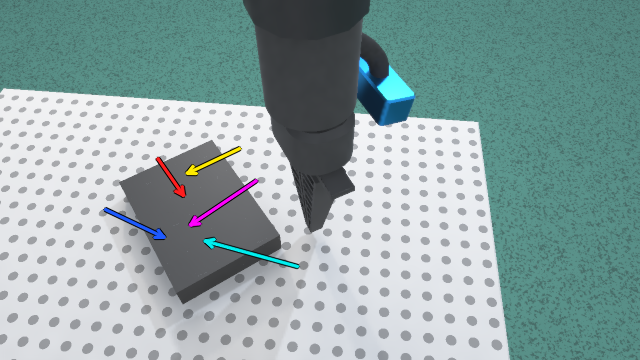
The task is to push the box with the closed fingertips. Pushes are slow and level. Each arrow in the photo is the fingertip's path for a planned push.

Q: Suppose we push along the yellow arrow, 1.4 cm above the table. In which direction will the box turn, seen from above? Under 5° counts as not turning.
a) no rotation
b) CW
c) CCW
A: c

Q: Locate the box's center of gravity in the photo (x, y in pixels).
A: (198, 214)
